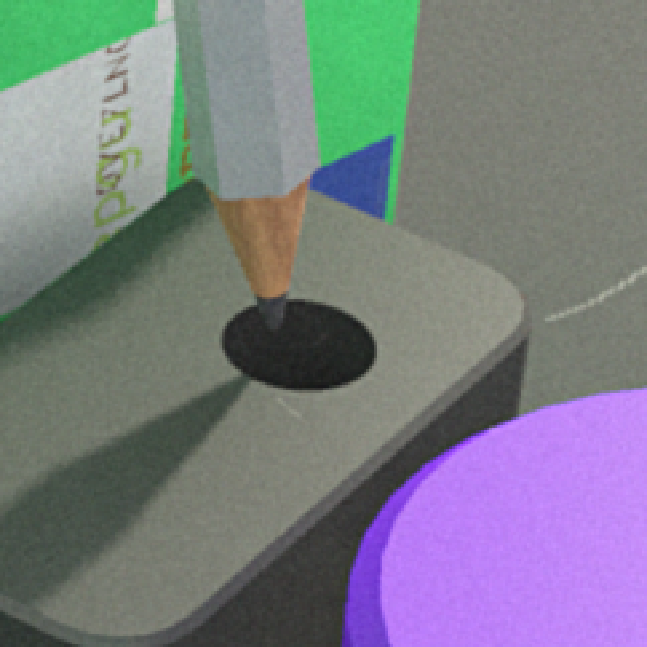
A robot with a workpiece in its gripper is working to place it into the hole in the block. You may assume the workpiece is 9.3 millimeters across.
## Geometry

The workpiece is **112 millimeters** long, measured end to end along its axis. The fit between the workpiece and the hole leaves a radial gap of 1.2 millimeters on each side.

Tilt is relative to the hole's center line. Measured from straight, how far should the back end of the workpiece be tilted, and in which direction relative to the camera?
4.1°, toward the camera

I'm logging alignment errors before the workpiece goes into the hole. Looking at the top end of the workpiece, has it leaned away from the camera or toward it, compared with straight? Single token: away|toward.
away

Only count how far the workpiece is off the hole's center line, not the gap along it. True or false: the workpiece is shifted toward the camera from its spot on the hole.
True

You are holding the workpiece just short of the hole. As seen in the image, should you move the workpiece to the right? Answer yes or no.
Yes

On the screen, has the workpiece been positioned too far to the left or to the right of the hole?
It has been positioned too far to the left.

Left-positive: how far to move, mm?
-2.0 mm

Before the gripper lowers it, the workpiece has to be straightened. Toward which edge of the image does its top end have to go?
Right

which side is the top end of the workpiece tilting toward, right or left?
left
